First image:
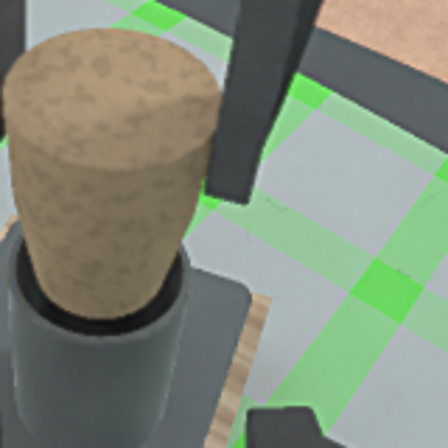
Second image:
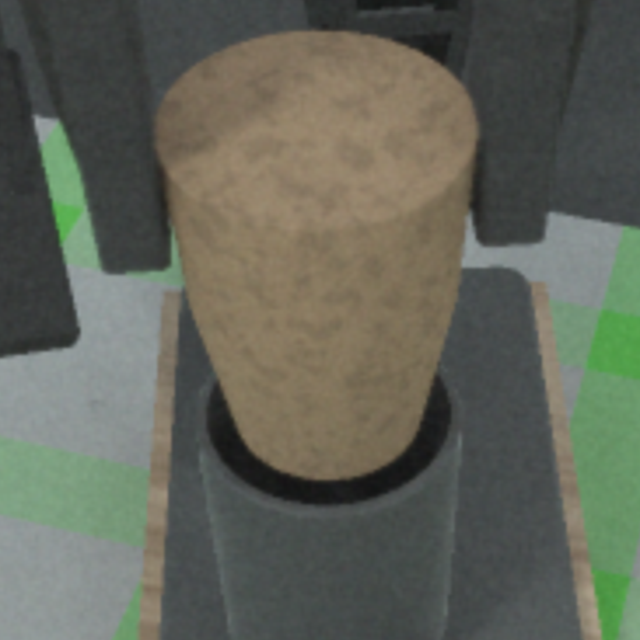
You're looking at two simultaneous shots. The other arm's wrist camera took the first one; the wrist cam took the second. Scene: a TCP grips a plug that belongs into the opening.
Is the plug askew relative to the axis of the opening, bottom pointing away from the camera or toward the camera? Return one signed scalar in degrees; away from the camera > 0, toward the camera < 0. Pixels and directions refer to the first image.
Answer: 0
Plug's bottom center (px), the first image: [99, 265]
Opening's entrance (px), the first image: [99, 266]
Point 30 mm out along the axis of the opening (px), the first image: [112, 114]
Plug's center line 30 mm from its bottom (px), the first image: [111, 114]
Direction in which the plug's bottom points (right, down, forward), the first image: [-0.12, 0.64, 0.76]
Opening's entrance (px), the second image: [328, 410]
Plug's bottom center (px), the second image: [328, 409]
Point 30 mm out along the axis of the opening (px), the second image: [318, 166]
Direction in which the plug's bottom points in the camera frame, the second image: [-0.01, 0.54, 0.84]
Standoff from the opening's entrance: 0.2 mm
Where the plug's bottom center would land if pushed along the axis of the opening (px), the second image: [328, 410]
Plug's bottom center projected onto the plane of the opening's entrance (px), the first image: [99, 266]
